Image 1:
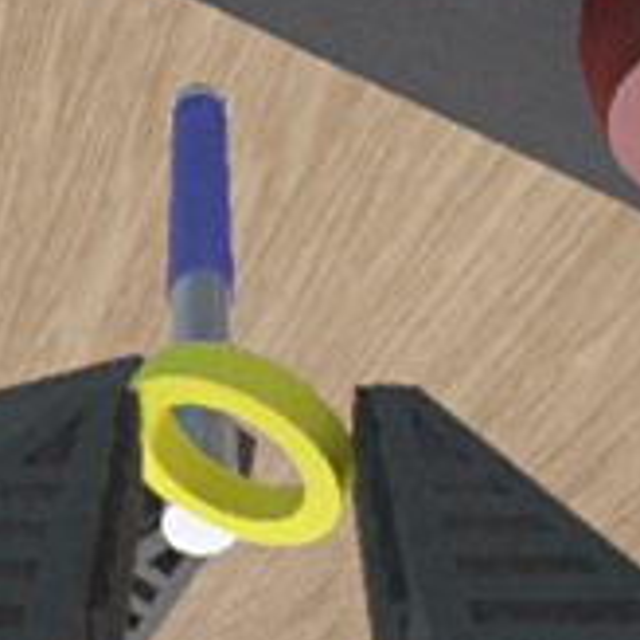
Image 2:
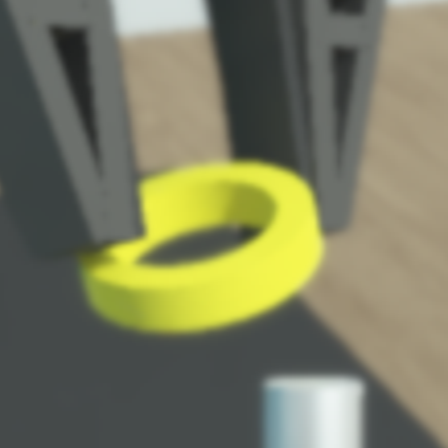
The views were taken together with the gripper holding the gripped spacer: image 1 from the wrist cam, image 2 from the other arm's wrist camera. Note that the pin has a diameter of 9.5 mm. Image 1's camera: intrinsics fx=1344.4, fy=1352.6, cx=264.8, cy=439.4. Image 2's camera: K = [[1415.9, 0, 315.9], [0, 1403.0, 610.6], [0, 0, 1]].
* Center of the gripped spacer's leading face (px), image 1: (246, 427)
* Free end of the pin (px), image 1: (201, 525)
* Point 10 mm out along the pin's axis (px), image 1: (202, 581)
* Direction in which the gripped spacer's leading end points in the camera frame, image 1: [0.40, -0.73, 0.56]
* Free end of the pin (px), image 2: (312, 383)
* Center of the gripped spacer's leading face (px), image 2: (204, 266)
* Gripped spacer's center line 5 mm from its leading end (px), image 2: (194, 226)
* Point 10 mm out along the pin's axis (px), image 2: (312, 280)
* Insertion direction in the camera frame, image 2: [0.00, 0.96, 0.27]
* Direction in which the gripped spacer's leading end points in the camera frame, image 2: [0.16, 0.71, 0.68]
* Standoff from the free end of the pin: 10.7 mm
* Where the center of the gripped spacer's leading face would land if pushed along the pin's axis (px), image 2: (206, 362)
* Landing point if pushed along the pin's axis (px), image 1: (243, 370)
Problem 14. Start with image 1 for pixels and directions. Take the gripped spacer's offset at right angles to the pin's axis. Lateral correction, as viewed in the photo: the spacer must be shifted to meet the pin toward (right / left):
Left
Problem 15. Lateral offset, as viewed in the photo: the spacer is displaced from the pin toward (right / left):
Right
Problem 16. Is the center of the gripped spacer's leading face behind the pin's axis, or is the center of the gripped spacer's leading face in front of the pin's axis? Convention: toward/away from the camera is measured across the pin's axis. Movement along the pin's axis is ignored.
In front
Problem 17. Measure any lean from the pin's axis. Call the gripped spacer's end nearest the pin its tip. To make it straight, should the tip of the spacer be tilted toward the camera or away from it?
The tip should be tilted 15° away from the camera.
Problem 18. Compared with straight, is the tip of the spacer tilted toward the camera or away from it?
The tip is tilted 15° toward the camera.
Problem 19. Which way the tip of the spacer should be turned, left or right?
It should be turned to the left.
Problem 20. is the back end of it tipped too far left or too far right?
left
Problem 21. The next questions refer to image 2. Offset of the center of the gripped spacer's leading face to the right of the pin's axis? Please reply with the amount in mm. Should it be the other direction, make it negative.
-11.2
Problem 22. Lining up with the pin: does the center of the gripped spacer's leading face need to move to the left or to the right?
Right
